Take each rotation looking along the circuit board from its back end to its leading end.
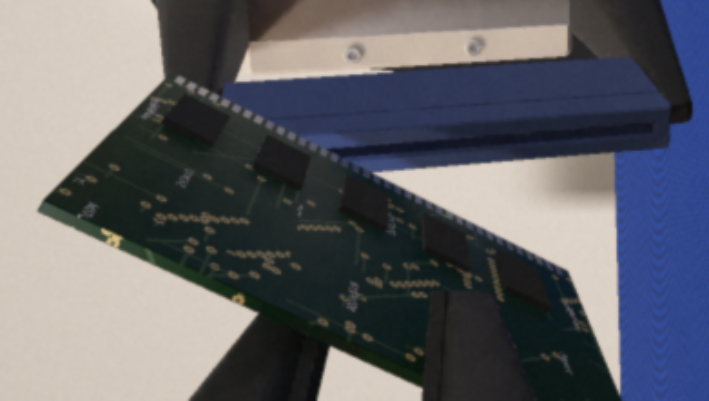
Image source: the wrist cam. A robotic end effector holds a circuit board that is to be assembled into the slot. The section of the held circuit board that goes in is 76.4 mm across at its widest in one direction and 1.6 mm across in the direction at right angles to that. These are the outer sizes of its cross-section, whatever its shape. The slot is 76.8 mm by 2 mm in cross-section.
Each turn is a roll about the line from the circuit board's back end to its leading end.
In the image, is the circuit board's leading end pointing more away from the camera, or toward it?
Away

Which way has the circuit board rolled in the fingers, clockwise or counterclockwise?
Clockwise

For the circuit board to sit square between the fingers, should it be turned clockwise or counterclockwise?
Counterclockwise
